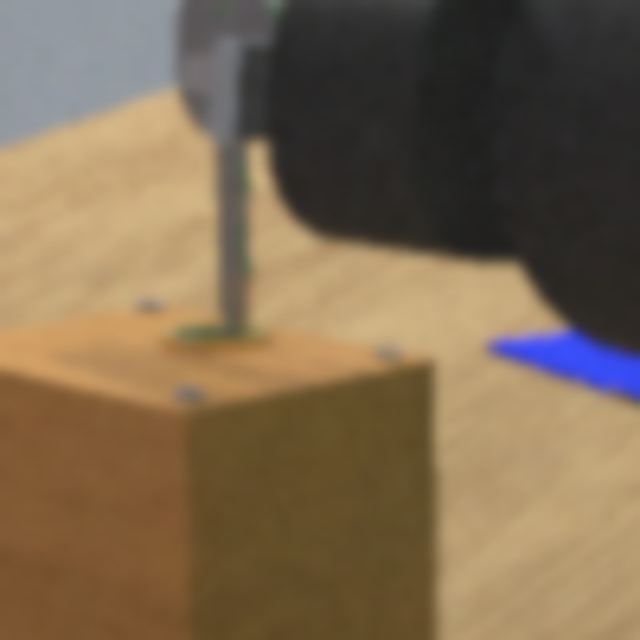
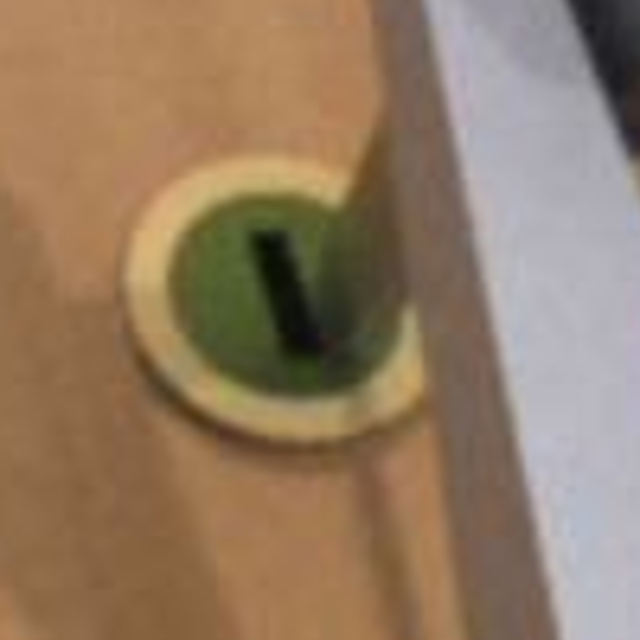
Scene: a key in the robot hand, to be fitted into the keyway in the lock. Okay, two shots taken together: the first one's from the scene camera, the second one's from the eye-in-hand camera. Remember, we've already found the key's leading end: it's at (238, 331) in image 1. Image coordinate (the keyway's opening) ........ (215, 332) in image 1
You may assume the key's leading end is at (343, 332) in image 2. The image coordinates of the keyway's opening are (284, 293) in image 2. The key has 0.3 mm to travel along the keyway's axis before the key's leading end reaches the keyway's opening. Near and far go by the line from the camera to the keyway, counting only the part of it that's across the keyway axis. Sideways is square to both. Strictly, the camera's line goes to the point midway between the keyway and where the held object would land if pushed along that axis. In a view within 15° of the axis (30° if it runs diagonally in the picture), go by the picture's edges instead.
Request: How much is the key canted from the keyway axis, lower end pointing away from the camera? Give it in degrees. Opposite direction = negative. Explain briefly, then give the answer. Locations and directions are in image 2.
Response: Lower end at (343, 332)
10 mm back along its center line: (382, 248)
If it were straight, that would be at (374, 262)
The difference has a component of 16.5 px farther from the camera
At about 15.1 px/mm, that's 16.5 / 15.1 = 1.1 mm
Its top leans asin(1.1 / 10) = 6° that way, so its lower end points closer to the camera
Answer: -6
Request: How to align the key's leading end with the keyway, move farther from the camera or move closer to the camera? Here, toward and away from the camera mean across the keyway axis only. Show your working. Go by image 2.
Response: Image 2: lower end at (343, 332), keyway at (284, 293)
Image 1: lower end at (238, 331), keyway at (215, 332)
Let g be the gap along the axis, d the offset away from image 2's camera, and s the offset to the right in image 2
s ≈ 3.9 mm
In image 2 it looks -0.8 mm out along the axis: 0.45 g + 0.89 d - 0.02 s = -0.8
In image 1 it looks 0.2 mm out along the axis: 0.98 g + 0.2 d + 0.02 s = 0.2
Solving: g = 0.3 mm, d = -1.0 mm
Answer: farther
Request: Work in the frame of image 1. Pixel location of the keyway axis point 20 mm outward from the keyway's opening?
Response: (212, 216)
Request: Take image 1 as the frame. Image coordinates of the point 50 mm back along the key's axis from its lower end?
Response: (231, 36)
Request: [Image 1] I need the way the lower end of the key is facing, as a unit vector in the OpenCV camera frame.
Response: [0.03, 1.00, 0.03]
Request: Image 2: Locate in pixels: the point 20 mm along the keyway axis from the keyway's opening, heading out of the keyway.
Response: (344, 143)
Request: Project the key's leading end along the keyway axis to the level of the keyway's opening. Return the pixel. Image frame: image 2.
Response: (342, 334)
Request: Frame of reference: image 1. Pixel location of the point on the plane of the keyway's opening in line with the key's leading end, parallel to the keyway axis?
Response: (238, 332)
